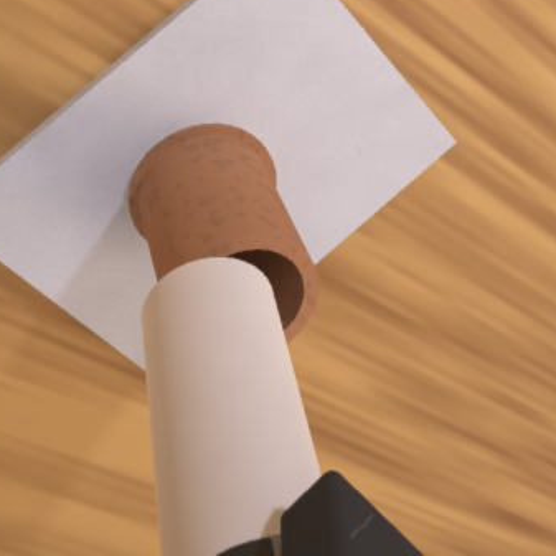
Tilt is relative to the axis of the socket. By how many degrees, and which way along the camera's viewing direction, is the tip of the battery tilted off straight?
3° toward the camera
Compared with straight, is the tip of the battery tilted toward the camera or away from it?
The tip is tilted 3° toward the camera.
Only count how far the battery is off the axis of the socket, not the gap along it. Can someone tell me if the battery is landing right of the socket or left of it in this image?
It's landing left of it.
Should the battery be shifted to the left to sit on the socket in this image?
No
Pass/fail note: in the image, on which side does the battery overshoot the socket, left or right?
Left
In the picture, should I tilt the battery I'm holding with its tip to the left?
Yes
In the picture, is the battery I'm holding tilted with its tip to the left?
No
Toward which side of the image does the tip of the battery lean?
Right
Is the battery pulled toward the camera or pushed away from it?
pulled
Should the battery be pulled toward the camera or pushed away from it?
pushed
